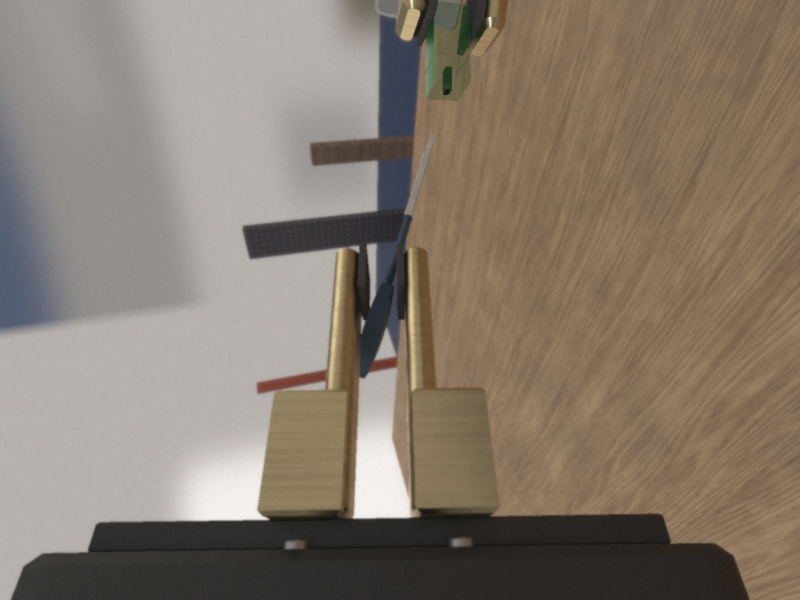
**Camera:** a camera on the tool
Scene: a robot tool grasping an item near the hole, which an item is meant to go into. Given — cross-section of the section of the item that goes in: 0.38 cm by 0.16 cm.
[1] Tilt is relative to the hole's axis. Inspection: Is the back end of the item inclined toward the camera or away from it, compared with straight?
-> The back end is inclined 4.2° toward the camera.
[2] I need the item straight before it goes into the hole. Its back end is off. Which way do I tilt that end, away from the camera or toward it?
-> Away from the camera.
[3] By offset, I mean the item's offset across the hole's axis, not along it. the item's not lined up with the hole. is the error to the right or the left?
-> to the left
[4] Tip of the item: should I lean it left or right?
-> Left.
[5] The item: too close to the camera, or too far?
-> Too far
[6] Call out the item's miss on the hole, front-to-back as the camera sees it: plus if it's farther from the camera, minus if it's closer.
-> +1.2 mm
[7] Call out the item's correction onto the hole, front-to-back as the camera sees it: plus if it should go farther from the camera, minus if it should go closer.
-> -1.2 mm
